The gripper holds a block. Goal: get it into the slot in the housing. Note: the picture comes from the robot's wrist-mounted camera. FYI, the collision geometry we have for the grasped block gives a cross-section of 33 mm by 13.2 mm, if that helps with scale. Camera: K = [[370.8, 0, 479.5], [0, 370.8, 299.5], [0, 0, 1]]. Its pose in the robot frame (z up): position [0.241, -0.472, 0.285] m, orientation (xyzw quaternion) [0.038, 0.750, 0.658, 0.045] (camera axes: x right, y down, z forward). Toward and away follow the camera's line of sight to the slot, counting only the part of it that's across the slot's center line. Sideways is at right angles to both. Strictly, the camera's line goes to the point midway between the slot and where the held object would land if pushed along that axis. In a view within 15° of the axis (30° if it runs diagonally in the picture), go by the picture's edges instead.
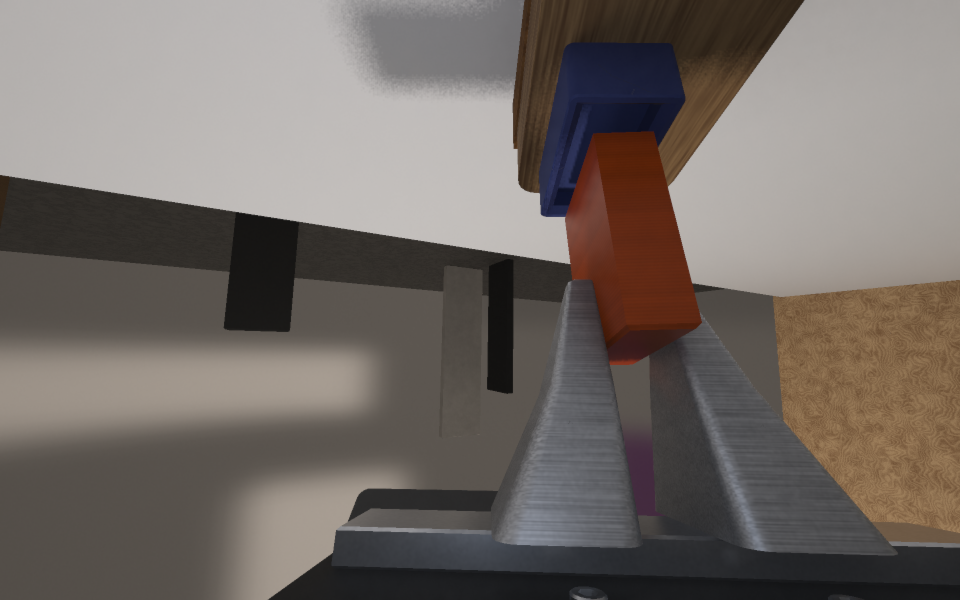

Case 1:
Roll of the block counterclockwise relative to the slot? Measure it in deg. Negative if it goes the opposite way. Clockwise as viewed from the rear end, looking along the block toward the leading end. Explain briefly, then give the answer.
Across its leading end, its midline runs from (579, 180) to (623, 178)
Matched to the slot, that would run from (579, 179) to (623, 178)
So it's rolled about 1° counterclockwise
Final answer: 1
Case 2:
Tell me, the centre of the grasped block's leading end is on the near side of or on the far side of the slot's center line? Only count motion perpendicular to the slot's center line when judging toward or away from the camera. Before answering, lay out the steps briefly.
Leading end at (601, 179), slot at (598, 169)
Gap along the axis ≈ 1.7 mm
Pushed straight in, it lands at (601, 174)
Its miss has a component of 4.8 px to the far side
Scale that way ≈ 2.48 px/mm
Offset = 4.8 / 2.48 = 1.9 mm
Final answer: far side
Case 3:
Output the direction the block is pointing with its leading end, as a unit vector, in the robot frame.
[0.07, 0.24, -0.97]
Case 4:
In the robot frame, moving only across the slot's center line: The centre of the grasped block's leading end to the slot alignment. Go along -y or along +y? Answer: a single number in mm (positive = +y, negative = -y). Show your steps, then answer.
Move right ≈ -0.5 mm, along [-0.97, -0.24, -0.08]
Move to the far side ≈ -2.0 mm, along [-0.25, 0.94, 0.22]
y: -0.5 × -0.24 + -2.0 × 0.94 = -1.8 mm
Final answer: -1.8
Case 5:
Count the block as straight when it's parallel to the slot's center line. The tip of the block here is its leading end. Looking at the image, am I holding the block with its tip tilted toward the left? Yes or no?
Yes
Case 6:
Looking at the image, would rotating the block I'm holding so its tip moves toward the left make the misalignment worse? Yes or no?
Yes
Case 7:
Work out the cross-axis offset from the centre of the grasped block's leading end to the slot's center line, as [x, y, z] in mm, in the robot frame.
[1.0, -1.7, -0.4]
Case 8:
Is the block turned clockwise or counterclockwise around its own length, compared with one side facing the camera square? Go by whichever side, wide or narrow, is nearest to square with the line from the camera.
clockwise
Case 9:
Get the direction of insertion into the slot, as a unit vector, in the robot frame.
[0.02, 0.24, -0.97]
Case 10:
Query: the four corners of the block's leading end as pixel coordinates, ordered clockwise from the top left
(595, 133), (647, 131), (606, 213), (567, 214)
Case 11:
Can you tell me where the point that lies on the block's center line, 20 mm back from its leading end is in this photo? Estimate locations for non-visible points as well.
(613, 246)
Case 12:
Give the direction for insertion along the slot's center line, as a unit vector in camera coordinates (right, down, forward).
[0.02, -0.93, 0.36]
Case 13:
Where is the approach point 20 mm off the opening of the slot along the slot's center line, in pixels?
(606, 236)
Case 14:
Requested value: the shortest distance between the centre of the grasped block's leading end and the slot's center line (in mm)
2.0
